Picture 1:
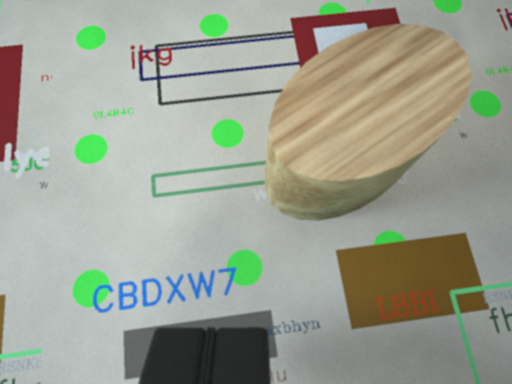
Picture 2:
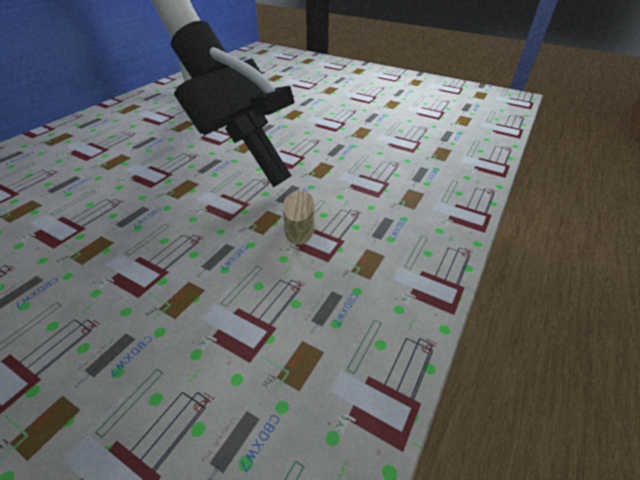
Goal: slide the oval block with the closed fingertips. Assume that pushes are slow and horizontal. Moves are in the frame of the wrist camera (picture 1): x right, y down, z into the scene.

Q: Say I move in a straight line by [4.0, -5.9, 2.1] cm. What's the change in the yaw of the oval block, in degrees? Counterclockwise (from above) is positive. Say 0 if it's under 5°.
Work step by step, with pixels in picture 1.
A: The push goes from [212, 356] to [344, 146].
In picture 1, it goes mostly up.
The center of mass is at [355, 130]. Projected to the push's height, it's at [359, 123].
The push's line passes through the center of mass.
Pushing up, through the center of mass, slides it with almost no turn.
Answer: 0
